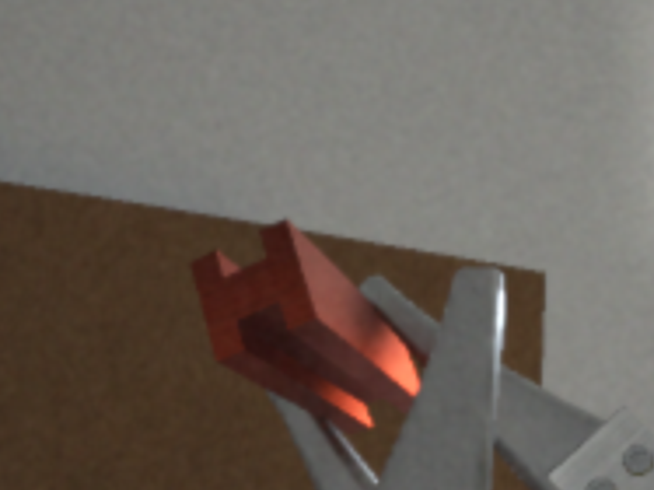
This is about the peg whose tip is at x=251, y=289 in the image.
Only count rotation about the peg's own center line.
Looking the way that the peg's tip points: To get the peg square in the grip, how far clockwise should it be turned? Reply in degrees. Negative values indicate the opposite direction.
20
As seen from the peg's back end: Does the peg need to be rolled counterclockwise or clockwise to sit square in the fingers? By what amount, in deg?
20° clockwise
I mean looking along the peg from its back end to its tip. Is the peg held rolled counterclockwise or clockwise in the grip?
counterclockwise
